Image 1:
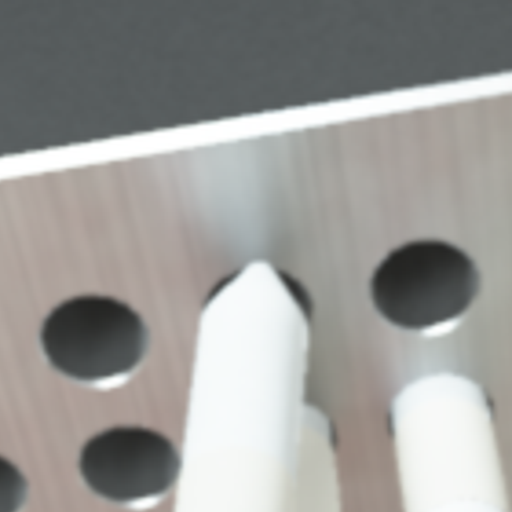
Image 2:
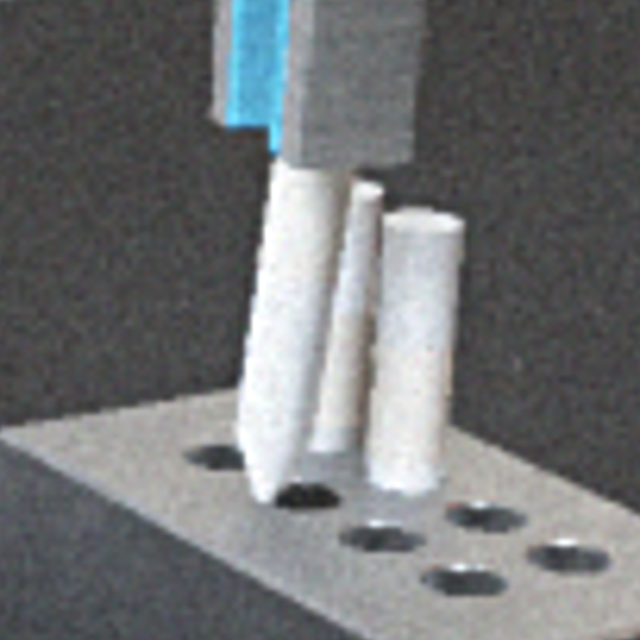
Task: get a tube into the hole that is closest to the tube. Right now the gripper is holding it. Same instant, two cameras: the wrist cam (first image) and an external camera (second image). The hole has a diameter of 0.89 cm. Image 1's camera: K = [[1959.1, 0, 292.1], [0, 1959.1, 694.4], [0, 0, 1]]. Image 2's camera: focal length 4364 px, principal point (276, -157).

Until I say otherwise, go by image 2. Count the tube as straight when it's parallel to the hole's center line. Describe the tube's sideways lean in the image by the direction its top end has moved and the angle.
Right, 4.4°
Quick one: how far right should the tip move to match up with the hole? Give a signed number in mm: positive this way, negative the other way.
3.8
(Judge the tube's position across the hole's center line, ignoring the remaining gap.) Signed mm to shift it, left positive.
-3.8 mm
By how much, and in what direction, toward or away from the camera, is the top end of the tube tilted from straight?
4.9° toward the camera
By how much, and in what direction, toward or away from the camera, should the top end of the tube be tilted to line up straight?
4.9° away from the camera
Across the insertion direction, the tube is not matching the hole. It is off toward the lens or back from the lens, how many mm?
Toward the lens, 1.9 mm.
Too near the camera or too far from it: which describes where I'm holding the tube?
Too near the camera.
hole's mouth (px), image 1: (258, 314)
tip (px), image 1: (260, 273)
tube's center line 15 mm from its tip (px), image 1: (247, 392)
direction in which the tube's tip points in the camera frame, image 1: [0.05, -0.75, 0.66]
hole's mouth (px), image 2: (302, 496)
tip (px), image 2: (265, 497)
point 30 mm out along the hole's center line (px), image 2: (320, 222)
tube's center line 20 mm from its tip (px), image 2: (291, 322)
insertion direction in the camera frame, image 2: [-0.06, 0.98, 0.19]
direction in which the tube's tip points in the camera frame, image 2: [-0.14, 0.95, 0.27]
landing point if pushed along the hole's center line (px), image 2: (265, 499)
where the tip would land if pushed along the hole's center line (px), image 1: (260, 271)
